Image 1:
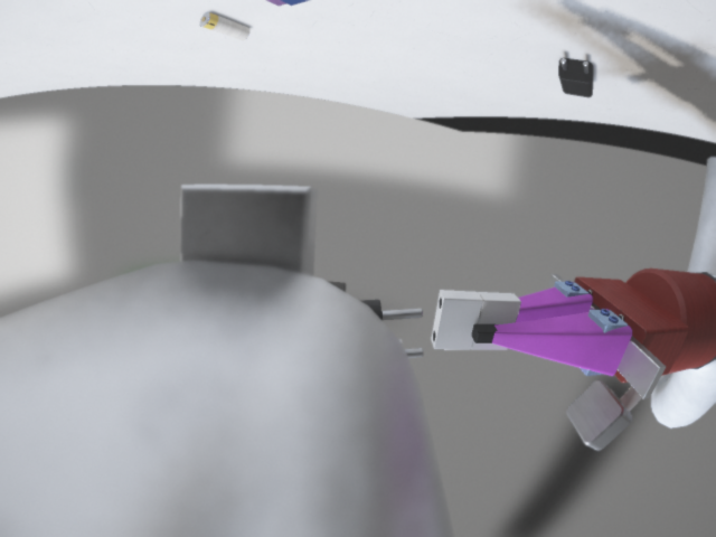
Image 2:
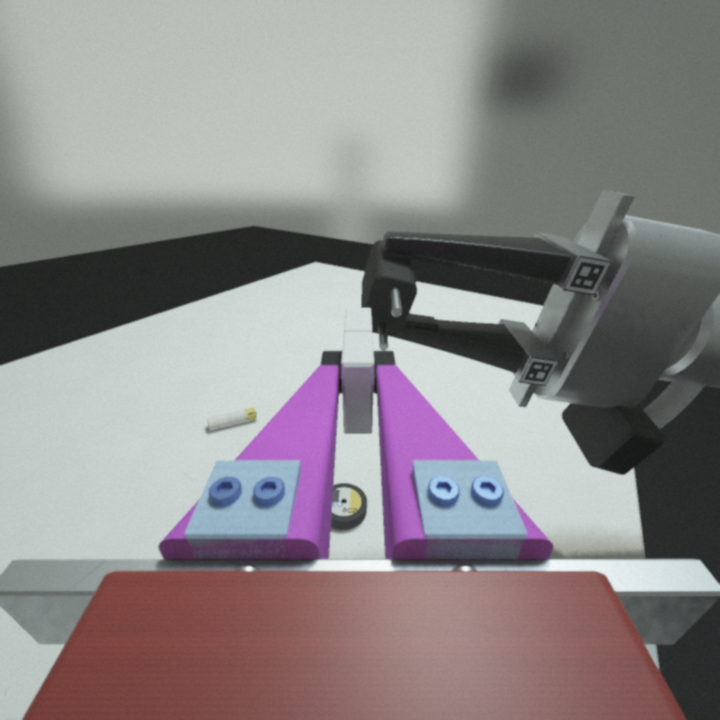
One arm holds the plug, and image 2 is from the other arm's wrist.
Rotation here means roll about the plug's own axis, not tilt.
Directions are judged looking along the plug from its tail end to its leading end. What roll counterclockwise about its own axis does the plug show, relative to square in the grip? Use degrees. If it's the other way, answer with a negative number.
+5.0

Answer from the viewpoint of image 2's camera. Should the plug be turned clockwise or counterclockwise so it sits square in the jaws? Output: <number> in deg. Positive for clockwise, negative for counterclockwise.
-5.0

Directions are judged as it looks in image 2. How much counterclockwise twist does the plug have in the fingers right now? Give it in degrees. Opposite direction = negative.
-5.0

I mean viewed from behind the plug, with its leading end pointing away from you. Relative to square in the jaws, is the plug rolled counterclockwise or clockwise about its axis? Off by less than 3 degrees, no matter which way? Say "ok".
counterclockwise
